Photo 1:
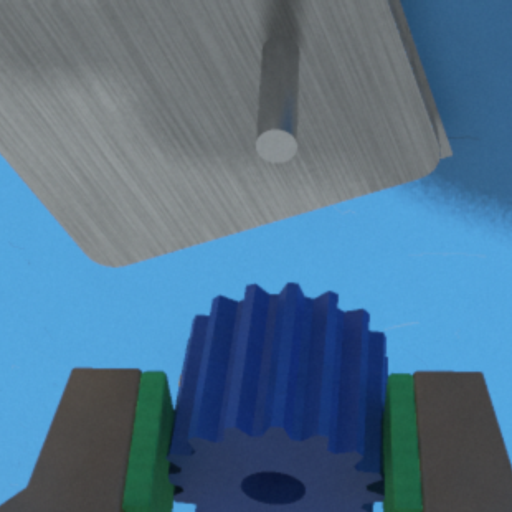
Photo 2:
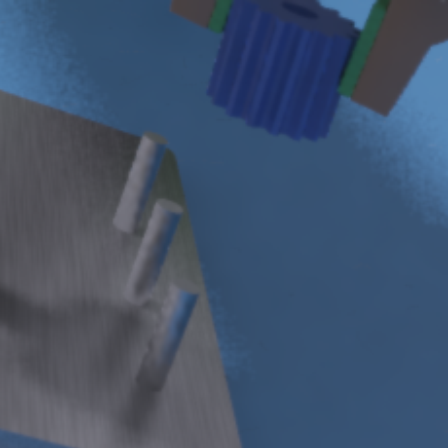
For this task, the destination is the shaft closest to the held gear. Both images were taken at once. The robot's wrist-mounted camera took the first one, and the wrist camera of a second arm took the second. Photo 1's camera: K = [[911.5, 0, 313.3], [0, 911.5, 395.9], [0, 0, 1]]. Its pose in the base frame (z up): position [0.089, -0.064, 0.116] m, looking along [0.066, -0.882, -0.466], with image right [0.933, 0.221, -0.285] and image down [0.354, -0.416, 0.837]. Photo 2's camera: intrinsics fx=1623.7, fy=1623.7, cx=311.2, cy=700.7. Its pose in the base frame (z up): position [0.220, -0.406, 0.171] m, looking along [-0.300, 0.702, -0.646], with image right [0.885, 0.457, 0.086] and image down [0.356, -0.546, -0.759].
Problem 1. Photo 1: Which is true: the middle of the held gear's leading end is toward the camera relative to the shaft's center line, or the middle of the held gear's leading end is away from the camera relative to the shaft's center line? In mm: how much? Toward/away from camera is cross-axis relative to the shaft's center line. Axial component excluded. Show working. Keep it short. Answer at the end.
Photo 1: leading end at x=288, y=350, shaft at x=276, y=146
Photo 2: leading end at x=267, y=112, shaft at x=186, y=285
Let g be the gap along the axis, d the offset away from photo 1's camera, and s the offset to the right in photo 1
s ≈ 2.4 mm
In photo 1 it looks 22.1 mm out along the axis: 0.63 g + 0.78 d - 0.01 s = 22.1
In photo 2 it looks 32.9 mm out along the axis: 0.92 g - 0.39 d - 0.07 s = 32.9
Solving: g = 35.7 mm, d = -0.5 mm
So: 0.5 mm toward
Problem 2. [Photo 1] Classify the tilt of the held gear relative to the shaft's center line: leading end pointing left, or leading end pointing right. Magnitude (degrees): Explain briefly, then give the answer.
Leading end at x=288, y=350
10 mm back along its center line: x=280, y=424
If it were straight, that would be at x=286, y=424
The difference has a component of 5.9 px left
At about 9.4 px/mm, that's 5.9 / 9.4 = 0.6 mm
Its rear end leans asin(0.6 / 10) = 3° that way, so its leading end points right
So: 3° right
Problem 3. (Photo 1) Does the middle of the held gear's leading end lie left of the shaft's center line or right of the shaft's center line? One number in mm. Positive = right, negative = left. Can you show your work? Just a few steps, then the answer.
Leading end at x=288, y=350, shaft at x=276, y=146
Gap along the axis ≈ 35.8 mm
Pushed straight on, it lands at x=294, y=144
Its miss has a component of 17.8 px right
Scale that way ≈ 7.36 px/mm
Offset = 17.8 / 7.36 = 2.4 mm
So: 2.4
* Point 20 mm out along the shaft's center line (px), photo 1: x=271, y=252
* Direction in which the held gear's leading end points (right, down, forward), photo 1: [0.07, -0.81, 0.58]
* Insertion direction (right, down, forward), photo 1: [0.01, -0.81, 0.59]
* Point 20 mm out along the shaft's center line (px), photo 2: x=223, y=188
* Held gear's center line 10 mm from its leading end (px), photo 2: x=285, y=56
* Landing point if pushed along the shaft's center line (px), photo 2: x=198, y=290
